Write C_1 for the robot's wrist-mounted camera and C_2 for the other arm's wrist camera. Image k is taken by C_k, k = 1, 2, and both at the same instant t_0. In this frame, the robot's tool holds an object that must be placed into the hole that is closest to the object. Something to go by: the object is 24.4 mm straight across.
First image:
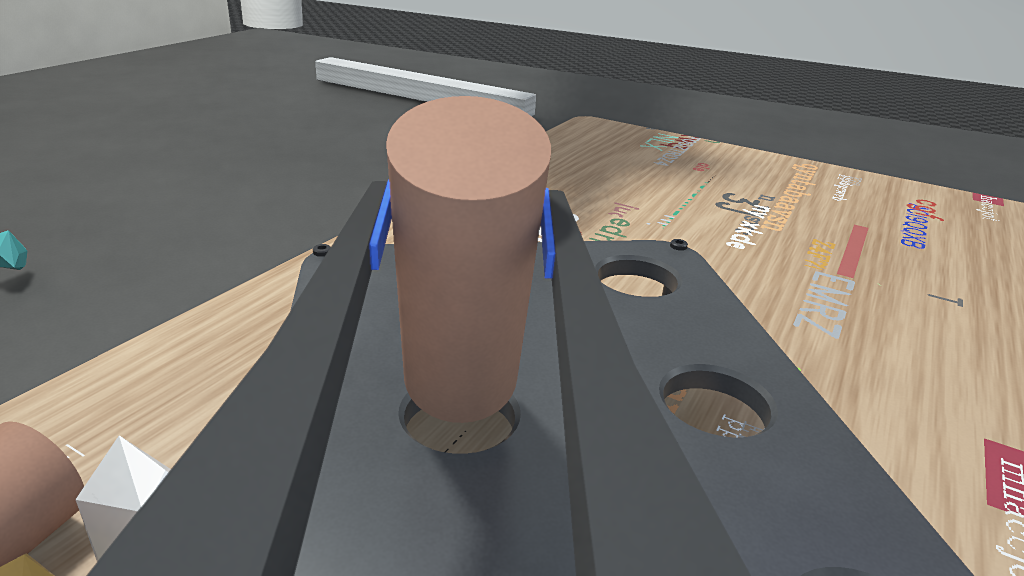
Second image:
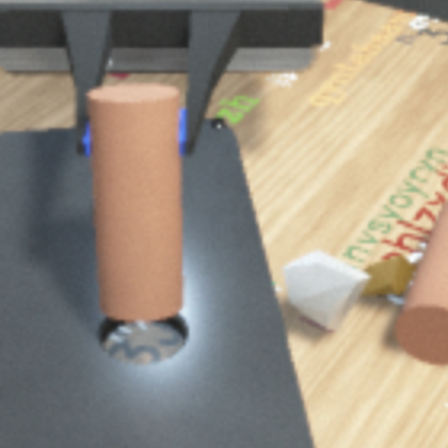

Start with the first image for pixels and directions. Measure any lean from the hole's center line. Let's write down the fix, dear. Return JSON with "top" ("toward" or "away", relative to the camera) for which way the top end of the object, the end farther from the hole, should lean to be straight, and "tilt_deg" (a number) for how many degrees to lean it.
{"top": "away", "tilt_deg": 20}
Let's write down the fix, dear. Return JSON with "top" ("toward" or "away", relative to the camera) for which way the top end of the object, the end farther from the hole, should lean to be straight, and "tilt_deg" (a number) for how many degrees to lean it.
{"top": "away", "tilt_deg": 20}
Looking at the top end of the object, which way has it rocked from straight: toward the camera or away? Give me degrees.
Toward the camera, 20°
